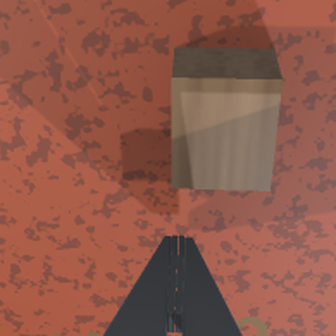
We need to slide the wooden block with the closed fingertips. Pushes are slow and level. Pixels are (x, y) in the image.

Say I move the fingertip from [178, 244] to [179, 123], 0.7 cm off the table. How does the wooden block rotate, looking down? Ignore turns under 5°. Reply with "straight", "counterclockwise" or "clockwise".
clockwise
